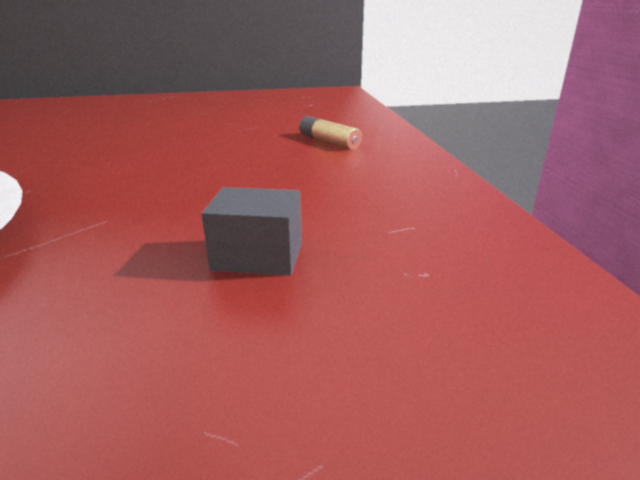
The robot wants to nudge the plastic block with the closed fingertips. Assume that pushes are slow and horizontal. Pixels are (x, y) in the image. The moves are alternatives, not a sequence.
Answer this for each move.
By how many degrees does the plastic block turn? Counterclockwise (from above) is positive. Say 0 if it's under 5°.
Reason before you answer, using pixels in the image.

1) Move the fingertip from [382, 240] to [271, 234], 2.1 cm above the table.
Center of mass: [255, 229]
Looking along the push, its line passes 1.4 cm left of the center of mass.
Pushing on the left turns it clockwise.
Answer: -10

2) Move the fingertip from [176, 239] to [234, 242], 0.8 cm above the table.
Center of mass: [255, 229]
The line of the push goes through the center of mass.
That leaves almost no lever to turn it.
Answer: 0
